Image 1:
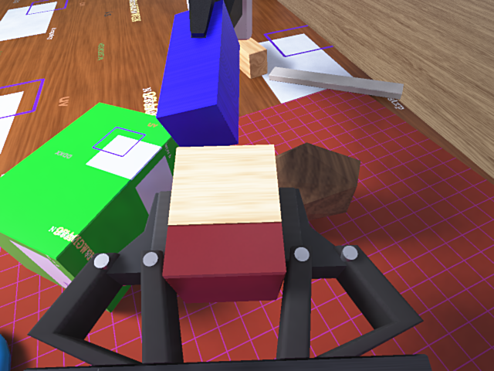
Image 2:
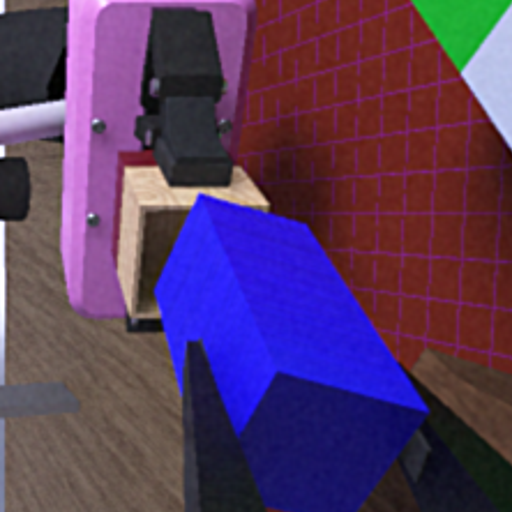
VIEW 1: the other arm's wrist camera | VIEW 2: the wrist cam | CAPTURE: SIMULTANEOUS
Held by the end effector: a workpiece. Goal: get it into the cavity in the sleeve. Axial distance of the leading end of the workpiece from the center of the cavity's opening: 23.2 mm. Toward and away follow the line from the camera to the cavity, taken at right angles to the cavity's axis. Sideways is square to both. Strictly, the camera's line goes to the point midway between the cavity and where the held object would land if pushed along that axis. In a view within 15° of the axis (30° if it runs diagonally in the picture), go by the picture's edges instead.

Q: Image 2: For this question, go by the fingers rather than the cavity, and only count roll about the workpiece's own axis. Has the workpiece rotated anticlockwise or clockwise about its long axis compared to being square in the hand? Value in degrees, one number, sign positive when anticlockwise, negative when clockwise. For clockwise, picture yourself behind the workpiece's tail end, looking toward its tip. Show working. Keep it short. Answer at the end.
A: Across its tip, its midline runs from [176, 242] to [279, 272]
Square in the fingers, that would run from [171, 257] to [284, 258]
So it's rolled about 17° clockwise
Answer: -17
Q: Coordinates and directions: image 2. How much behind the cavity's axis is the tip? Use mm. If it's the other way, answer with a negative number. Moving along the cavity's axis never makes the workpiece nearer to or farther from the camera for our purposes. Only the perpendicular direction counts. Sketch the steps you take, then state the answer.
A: Image 2: tip at [228, 258], cavity at [197, 263]
Image 1: tip at [199, 131], cavity at [228, 173]
Let g be the gap along the axis, d the offset away from image 2's camera, and s the offset to the right in image 2
s ≈ 7.5 mm
In image 2 it looks 2.0 mm out along the axis: 0.49 g + 0.87 d - 0.03 s = 2.0
In image 1 it looks 18.2 mm out along the axis: 0.83 g - 0.26 d - 0.5 s = 18.2
Solving: g = 23.2 mm, d = -10.5 mm
Answer: -10.5
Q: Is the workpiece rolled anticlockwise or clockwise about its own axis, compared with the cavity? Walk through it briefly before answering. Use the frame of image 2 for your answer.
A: Across its tip, its midline runs from [176, 242] to [279, 272]
Matched to the cavity, that would run from [171, 257] to [284, 258]
So it's rolled about 17° clockwise
Answer: clockwise
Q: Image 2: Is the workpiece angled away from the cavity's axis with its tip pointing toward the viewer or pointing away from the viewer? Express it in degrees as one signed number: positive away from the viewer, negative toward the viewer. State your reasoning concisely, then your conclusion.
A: If it were straight, the workpiece would be seen about 30° from end-on
It's seen about 30° from end-on
Its tail end leans 30 - 30 = 0°
Answer: 0
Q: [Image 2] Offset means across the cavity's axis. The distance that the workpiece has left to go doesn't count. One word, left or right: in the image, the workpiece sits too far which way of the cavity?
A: right
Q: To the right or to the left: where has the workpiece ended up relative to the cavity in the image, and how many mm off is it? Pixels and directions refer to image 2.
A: To the right, 7.5 mm
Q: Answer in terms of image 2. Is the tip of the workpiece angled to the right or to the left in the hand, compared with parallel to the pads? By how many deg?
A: 0°
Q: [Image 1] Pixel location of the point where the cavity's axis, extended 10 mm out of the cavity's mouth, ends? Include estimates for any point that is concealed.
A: [228, 153]
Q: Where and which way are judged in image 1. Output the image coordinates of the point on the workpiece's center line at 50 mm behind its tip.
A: [206, 55]
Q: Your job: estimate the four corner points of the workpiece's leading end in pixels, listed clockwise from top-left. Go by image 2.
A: [199, 192], [305, 224], [254, 318], [154, 290]
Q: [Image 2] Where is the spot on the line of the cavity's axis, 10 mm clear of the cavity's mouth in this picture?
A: [205, 280]
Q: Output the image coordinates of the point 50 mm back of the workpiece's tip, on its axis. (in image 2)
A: [281, 379]
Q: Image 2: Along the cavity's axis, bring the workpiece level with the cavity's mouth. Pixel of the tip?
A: [206, 220]
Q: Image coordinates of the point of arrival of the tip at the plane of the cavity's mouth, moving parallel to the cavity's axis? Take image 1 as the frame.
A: [196, 175]
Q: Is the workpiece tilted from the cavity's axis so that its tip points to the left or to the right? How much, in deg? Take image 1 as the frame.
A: left, 1°
